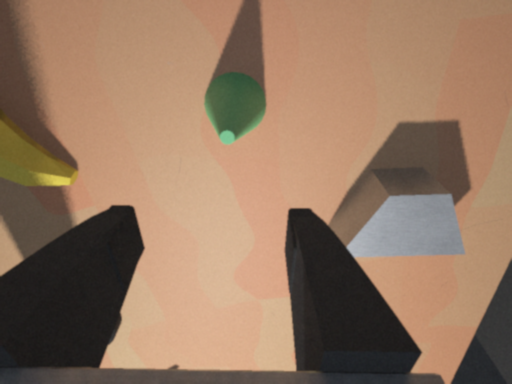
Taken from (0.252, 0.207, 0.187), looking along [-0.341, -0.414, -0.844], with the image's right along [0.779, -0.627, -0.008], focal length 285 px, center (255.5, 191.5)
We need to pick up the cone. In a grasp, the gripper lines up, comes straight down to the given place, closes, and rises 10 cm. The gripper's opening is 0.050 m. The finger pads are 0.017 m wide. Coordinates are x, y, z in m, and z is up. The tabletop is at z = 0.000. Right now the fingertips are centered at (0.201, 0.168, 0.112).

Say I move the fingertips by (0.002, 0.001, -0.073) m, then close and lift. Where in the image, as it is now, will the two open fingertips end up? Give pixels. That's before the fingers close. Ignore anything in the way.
(187, 140) and (277, 142)

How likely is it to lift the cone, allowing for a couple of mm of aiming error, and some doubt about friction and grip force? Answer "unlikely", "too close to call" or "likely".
too close to call
